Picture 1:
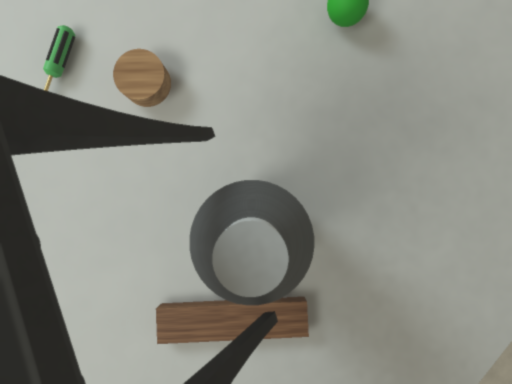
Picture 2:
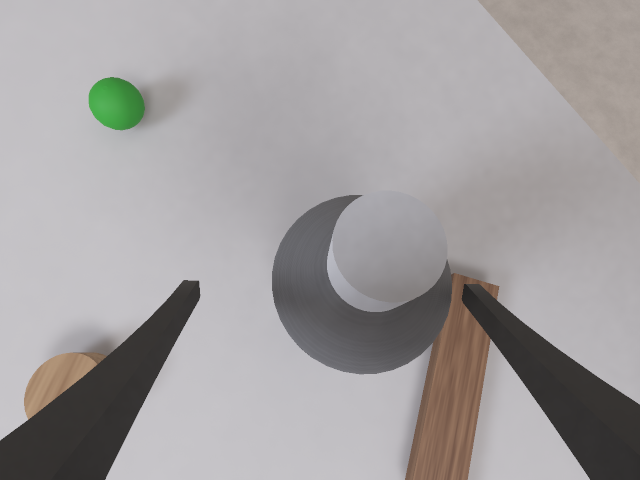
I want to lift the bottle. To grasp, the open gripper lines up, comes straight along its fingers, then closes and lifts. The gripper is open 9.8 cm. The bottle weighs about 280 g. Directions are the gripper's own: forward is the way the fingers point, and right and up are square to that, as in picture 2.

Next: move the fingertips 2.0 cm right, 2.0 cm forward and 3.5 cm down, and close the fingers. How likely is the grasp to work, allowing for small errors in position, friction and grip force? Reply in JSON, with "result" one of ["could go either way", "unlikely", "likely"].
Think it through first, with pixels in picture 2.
Open fingertips: [263, 338] and [478, 340]
Their height above the table: 6.4 cm
Way in: clear.
The fingers overlap it by 2.7 cm from their tips.
They meet a corner or a slope.
That's too steep for friction to hold.
Answer: {"result": "unlikely"}
